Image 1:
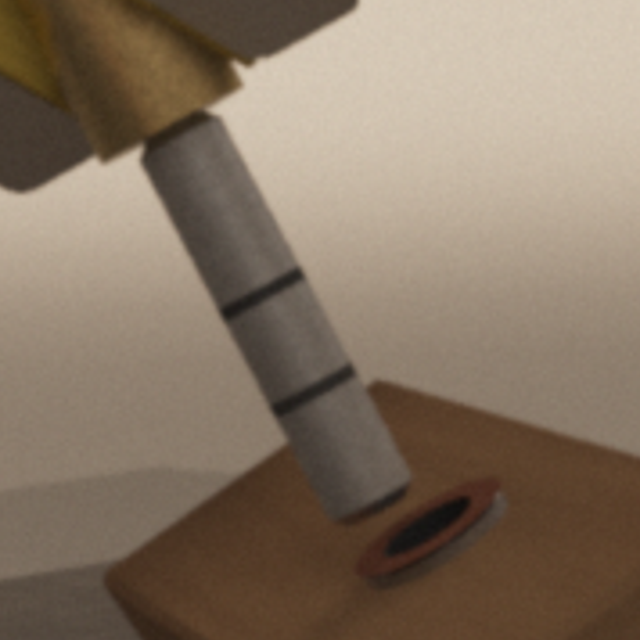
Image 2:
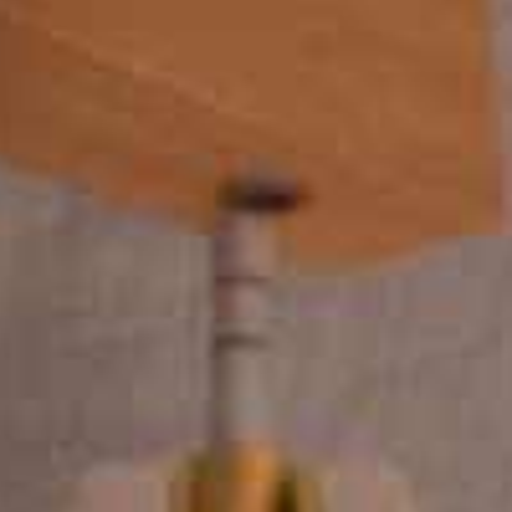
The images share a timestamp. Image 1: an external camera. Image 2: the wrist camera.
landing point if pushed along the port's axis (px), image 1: (395,538)
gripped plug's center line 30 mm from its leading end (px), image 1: (173,126)
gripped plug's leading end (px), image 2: (239,219)
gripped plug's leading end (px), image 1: (377,511)
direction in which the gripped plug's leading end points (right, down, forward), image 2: [0.02, -0.83, 0.55]
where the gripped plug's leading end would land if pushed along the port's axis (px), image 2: (239,200)
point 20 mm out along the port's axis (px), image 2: (269,370)
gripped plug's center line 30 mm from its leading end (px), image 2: (240,465)
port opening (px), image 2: (265,201)
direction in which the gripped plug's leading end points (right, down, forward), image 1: [0.48, 0.88, 0.06]
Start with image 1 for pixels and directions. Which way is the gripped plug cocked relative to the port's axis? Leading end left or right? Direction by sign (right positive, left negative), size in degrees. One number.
-5
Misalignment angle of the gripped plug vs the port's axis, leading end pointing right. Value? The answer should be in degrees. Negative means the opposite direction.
-5
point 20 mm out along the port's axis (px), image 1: (269,287)
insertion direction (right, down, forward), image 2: [0.00, -0.92, 0.38]
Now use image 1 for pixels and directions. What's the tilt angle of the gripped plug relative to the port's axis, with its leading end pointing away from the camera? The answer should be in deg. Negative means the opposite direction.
-10
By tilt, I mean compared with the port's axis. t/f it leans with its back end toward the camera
false
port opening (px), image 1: (427,527)
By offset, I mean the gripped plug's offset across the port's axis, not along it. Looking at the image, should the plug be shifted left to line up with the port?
No
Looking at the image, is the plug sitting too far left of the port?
Yes
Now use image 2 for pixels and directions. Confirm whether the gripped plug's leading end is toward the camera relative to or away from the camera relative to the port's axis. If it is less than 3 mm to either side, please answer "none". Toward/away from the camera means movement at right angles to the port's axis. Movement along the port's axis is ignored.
none
